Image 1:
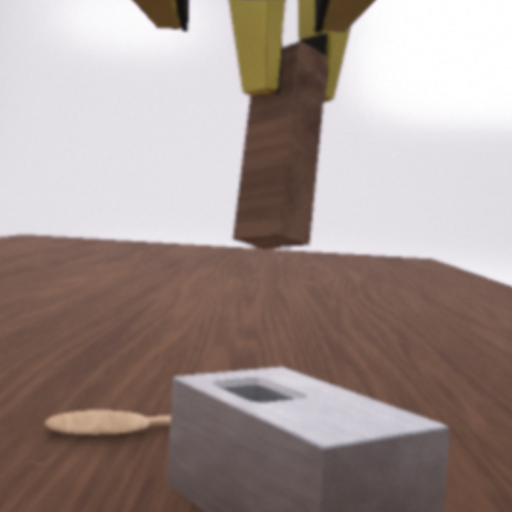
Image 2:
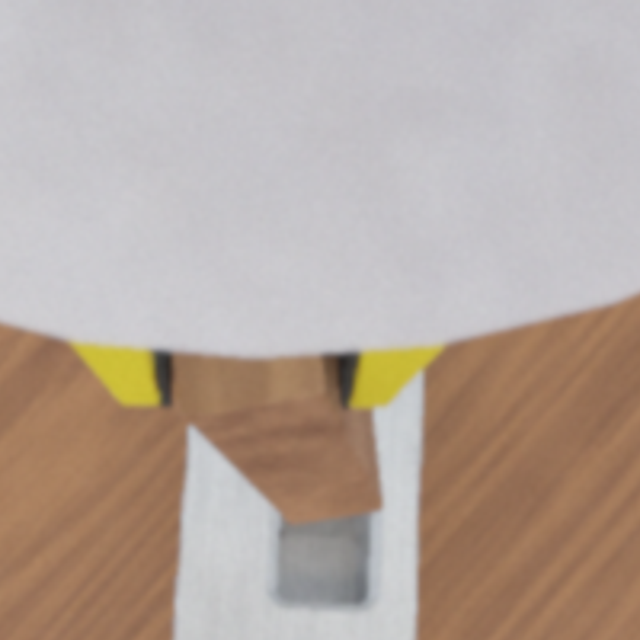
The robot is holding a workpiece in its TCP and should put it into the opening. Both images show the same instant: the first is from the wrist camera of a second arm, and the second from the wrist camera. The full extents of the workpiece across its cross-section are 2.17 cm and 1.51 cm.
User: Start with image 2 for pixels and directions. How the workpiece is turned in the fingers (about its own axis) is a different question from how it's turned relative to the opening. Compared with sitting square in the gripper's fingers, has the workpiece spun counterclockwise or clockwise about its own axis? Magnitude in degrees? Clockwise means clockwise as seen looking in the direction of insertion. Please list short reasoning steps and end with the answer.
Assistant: Across its tip, its midline runs from (280, 456) to (377, 441)
Square in the fingers, that would run from (280, 450) to (377, 447)
So it's rolled about 7° counterclockwise
So: 7 degrees counterclockwise

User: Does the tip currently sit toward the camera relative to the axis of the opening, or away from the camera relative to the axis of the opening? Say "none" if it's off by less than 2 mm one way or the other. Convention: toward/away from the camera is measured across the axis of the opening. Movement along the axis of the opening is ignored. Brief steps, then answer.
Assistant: Image 2: tip at (328, 449), opening at (325, 539)
Image 1: tip at (270, 242), opening at (257, 389)
Let g be the gap along the axis, d the offset away from image 2's camera, and s the offset to the right in image 2
s ≈ -2.5 mm
In image 2 it looks 13.6 mm out along the axis: 0.32 g + 0.95 d + 0.02 s = 13.6
In image 1 it looks 46.0 mm out along the axis: 0.97 g - 0.21 d - 0.11 s = 46.0
Solving: g = 46.8 mm, d = -1.4 mm
So: none

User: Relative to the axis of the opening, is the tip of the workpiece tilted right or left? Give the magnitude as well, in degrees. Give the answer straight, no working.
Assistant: 10 degrees right

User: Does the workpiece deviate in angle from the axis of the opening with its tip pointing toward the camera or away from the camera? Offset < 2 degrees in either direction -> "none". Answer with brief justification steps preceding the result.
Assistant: Tip at (328, 449)
30 mm back along its center line: (296, 396)
If it were straight, that would be at (345, 357)
The difference has a component of 42.7 px toward the camera
At about 7.18 px/mm, that's 42.7 / 7.18 = 5.9 mm
Its rear end leans asin(5.9 / 30) = 11° that way, so its tip points away from the camera
So: Away

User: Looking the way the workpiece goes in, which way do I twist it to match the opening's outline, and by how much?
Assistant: Clockwise, 8°

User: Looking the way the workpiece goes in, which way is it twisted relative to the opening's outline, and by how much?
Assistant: Counterclockwise, 8°

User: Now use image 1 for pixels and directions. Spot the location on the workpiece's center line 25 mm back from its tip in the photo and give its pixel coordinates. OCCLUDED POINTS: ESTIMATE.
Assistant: (278, 168)

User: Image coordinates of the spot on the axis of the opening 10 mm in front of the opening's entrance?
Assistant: (259, 357)

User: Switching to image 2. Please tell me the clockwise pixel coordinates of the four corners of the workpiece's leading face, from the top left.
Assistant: (273, 388), (369, 372), (385, 511), (287, 525)

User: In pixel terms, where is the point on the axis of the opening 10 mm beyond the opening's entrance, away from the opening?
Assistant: (329, 522)

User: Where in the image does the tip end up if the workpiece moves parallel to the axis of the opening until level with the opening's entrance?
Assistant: (310, 544)

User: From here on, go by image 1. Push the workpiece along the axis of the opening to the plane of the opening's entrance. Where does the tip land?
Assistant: (262, 387)

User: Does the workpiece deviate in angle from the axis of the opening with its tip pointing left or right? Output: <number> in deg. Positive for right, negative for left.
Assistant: -3
